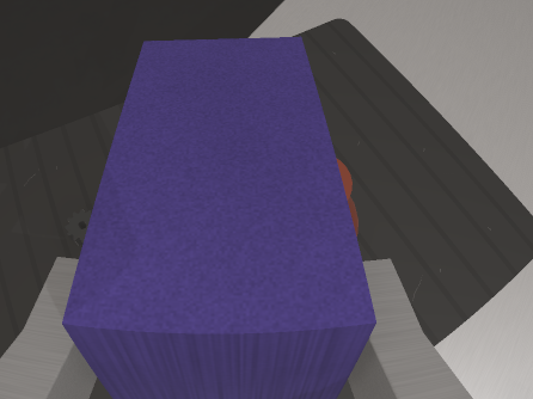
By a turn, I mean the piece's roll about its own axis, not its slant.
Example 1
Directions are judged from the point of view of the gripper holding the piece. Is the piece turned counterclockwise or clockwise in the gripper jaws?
Counterclockwise
